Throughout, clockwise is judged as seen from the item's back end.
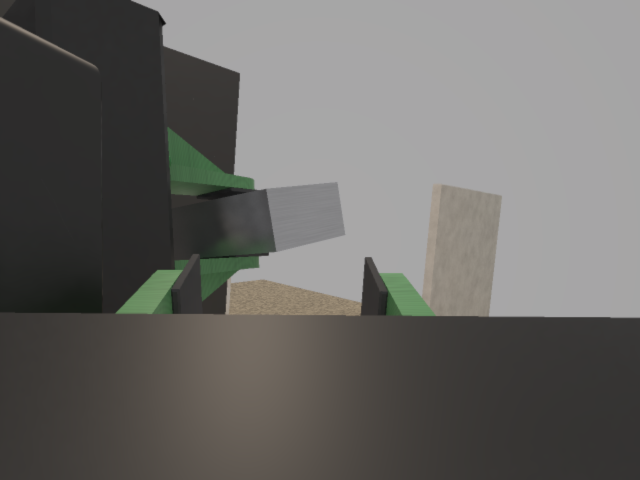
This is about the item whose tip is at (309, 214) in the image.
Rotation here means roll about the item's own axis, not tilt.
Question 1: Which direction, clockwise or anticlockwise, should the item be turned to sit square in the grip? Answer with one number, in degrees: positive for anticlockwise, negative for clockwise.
8
